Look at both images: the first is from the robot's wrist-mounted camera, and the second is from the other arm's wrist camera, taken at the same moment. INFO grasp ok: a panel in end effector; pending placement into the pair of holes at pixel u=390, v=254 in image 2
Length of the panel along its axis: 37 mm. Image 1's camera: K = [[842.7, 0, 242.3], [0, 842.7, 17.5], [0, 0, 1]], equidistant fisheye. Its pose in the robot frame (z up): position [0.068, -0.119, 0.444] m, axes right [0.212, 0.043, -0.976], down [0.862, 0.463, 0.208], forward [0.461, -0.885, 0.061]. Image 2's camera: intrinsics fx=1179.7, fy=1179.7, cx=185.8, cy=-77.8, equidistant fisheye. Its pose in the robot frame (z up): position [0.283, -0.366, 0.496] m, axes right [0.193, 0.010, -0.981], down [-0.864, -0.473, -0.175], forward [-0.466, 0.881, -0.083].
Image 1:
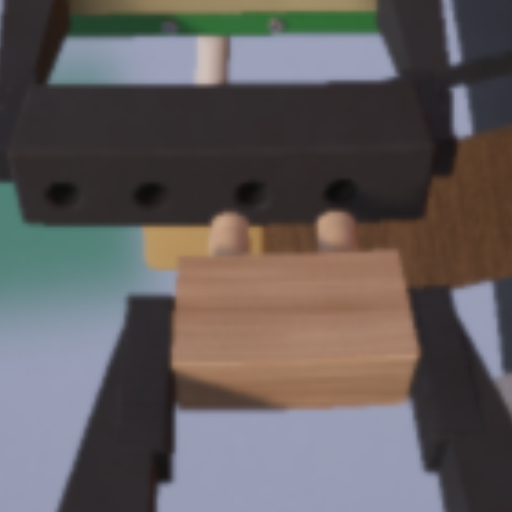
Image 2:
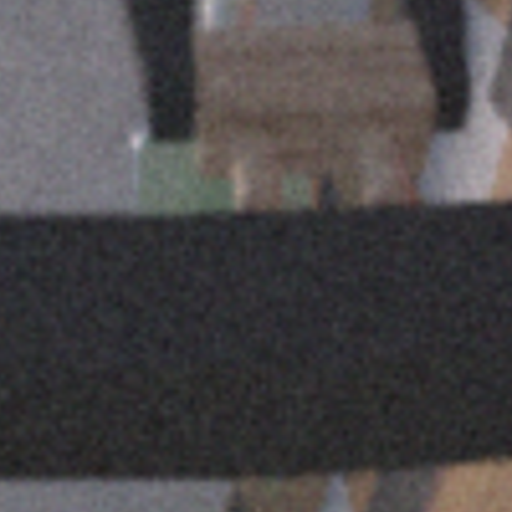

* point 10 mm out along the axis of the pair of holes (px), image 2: (379, 199)
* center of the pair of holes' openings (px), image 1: (298, 195)
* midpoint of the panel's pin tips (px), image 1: (283, 223)
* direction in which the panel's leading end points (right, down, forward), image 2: [0.02, 0.52, -0.85]
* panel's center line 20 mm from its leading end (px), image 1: (289, 306)
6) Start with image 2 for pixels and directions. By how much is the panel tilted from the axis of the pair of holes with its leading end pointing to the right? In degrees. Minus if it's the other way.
0
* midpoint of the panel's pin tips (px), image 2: (326, 207)
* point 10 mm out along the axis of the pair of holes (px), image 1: (301, 227)
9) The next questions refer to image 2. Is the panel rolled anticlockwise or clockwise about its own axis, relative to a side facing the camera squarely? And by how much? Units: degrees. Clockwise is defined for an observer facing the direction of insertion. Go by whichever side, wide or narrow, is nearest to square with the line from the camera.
anticlockwise, 10°
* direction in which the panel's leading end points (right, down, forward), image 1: [-0.02, -0.51, 0.86]
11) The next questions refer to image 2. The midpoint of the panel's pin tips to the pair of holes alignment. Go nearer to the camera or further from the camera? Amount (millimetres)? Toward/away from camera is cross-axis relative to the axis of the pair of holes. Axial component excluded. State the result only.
nearer, 12.6 mm
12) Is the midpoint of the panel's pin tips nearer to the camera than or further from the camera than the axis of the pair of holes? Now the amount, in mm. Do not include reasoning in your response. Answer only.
further, 12.6 mm
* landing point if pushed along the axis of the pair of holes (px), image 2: (343, 325)
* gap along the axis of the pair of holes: 22.6 mm
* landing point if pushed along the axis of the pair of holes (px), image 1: (276, 146)
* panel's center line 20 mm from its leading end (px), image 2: (312, 119)
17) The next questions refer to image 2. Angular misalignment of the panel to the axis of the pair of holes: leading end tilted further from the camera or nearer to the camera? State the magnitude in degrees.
0°
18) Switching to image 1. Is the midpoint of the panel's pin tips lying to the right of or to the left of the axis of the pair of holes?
left
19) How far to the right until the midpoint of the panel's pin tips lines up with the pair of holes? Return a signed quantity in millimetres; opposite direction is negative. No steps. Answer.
3.5
